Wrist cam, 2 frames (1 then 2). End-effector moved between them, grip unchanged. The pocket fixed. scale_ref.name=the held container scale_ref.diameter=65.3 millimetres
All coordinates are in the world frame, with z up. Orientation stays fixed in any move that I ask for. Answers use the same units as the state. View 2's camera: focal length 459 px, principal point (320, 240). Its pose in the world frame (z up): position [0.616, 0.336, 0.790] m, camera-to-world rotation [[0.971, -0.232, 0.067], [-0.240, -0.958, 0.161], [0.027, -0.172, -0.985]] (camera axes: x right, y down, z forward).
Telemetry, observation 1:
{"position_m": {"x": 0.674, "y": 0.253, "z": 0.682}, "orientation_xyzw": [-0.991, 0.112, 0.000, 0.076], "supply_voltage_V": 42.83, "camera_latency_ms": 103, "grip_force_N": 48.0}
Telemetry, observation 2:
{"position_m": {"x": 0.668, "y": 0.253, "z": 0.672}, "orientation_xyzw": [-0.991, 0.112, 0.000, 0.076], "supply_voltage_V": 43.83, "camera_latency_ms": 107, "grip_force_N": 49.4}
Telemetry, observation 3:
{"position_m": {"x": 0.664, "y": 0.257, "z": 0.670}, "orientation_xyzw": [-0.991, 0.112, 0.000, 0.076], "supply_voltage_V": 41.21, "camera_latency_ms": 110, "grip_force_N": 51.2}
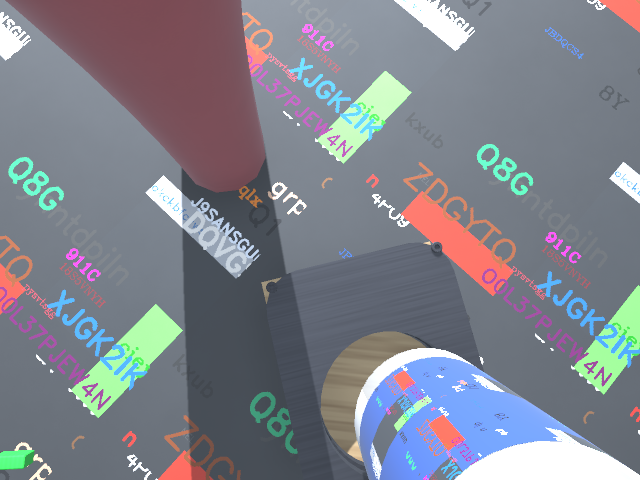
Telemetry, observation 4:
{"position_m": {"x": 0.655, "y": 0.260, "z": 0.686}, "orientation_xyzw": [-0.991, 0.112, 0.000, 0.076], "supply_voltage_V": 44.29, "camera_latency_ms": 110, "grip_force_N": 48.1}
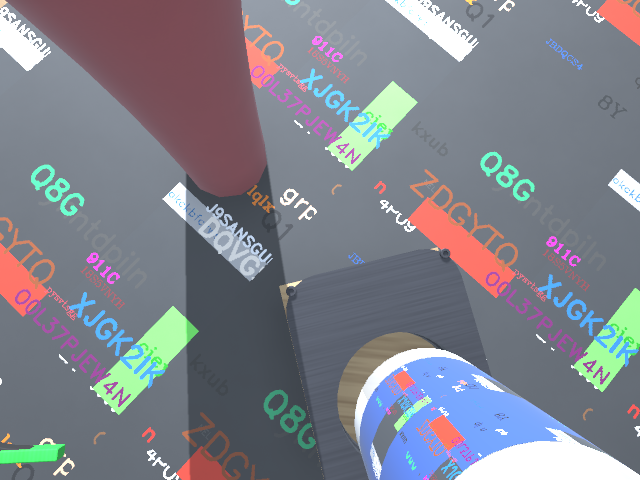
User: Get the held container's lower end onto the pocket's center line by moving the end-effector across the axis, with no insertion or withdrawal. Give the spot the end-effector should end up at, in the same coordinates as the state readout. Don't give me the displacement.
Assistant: {"x": 0.652, "y": 0.265, "z": 0.686}
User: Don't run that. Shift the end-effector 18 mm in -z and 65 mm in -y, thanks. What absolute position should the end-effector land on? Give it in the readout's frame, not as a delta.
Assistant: {"x": 0.655, "y": 0.195, "z": 0.668}
